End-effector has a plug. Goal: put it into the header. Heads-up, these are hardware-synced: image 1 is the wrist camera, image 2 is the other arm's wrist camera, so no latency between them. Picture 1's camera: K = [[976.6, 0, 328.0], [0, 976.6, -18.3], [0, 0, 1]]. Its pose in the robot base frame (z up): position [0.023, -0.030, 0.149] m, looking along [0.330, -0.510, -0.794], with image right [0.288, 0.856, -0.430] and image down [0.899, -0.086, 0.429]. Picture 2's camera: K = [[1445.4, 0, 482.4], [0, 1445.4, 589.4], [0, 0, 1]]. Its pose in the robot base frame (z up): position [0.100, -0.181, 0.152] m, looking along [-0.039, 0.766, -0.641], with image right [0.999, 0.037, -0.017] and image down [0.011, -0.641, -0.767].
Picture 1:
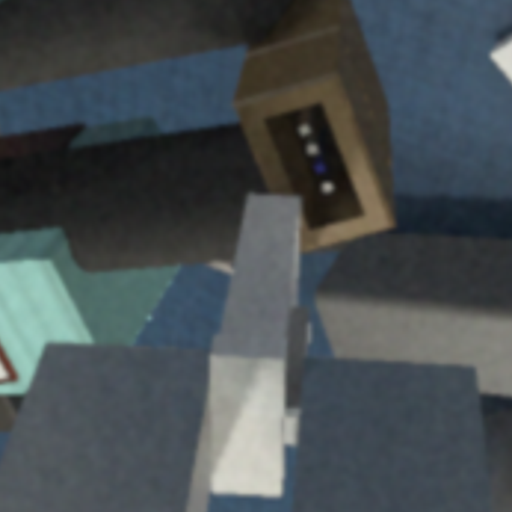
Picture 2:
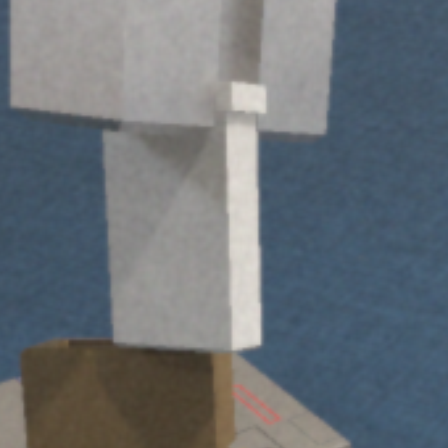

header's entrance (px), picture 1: (315, 168)
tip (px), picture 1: (273, 246)
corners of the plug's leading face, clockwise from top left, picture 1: (248, 192), (300, 195), (297, 297), (248, 295)
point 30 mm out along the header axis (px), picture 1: (290, 448)
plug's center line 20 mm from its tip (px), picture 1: (247, 426)
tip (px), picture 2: (187, 347)
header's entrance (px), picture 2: (128, 343)
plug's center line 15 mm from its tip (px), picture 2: (180, 153)
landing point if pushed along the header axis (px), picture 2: (187, 350)
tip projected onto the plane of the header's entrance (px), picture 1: (274, 244)
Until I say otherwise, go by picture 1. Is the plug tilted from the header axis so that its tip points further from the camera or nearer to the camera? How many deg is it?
nearer, 1°
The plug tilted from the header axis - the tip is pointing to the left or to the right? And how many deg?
0°
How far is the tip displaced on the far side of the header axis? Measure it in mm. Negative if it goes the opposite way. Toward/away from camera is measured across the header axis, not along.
8.2
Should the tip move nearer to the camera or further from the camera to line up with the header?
nearer
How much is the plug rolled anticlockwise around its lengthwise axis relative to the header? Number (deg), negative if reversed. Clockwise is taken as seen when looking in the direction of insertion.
-21
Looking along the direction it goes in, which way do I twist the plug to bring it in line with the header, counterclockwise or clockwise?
Twist it 21° counterclockwise.
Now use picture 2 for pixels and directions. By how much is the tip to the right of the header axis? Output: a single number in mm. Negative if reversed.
4.7
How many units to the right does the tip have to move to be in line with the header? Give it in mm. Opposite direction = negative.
-4.7
